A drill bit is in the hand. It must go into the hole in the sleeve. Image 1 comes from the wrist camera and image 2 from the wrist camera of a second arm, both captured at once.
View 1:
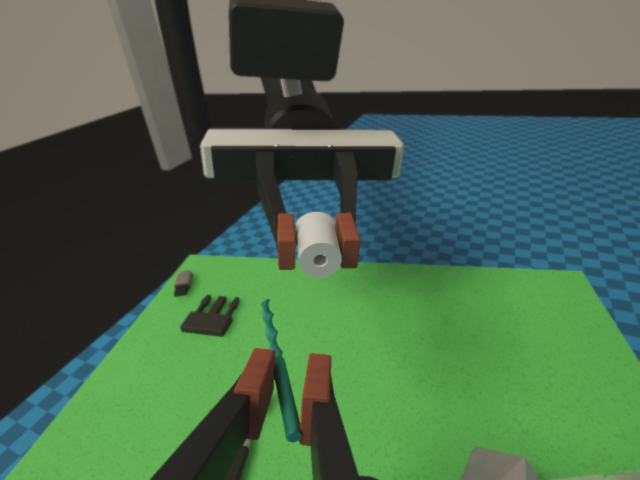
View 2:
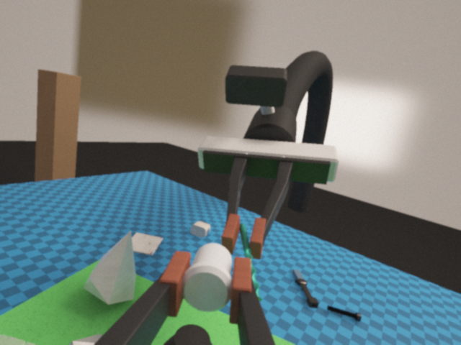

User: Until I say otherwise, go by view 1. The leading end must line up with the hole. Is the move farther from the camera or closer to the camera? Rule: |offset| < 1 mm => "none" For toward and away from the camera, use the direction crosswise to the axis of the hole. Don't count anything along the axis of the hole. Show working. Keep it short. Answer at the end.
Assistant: View 1: leading end at [265, 302], hole at [320, 260]
View 2: leading end at [258, 298], hole at [213, 260]
Let g be the gap along the axis, d the offset away from view 1's camera, and s the offset to the right in view 1
s ≈ -23.2 mm
In view 1 it looks 13.5 mm out along the axis: 0.59 g + 0.8 d + 0.11 s = 13.5
In view 2 it looks -11.9 mm out along the axis: 0.49 g - 0.86 d - 0.11 s = -11.9
Solving: g = 2.5 mm, d = 18.2 mm
So: Closer

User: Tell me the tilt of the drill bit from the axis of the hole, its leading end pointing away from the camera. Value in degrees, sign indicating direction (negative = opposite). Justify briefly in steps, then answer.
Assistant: If it were straight, the drill bit would be seen about 42° from end-on
It's seen about 33° from end-on
Its rear end leans 42 - 33 = 9° closer to the camera, so its leading end points farther from the camera
So: 9

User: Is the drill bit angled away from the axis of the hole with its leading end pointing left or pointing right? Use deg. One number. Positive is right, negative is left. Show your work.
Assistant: Leading end at [265, 302]
50 mm back along its center line: [284, 391]
If it were straight, that would be at [260, 412]
The difference has a component of 26.0 px right
At about 3.33 px/mm, that's 26.0 / 3.33 = 7.8 mm
Its rear end leans asin(7.8 / 50) = 9° that way, so its leading end points left
So: -9

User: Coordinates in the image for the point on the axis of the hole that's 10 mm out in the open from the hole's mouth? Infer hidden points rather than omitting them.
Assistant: [322, 276]

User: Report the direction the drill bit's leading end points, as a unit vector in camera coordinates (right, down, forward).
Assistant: [-0.22, -0.39, 0.89]

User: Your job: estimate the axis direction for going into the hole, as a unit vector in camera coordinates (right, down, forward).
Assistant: [-0.07, -0.54, 0.84]

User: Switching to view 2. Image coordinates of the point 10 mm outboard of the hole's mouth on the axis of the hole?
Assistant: [215, 250]

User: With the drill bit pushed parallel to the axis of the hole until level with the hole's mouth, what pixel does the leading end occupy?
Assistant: [258, 301]

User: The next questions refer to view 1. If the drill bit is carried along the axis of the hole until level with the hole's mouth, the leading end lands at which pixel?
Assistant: [265, 298]
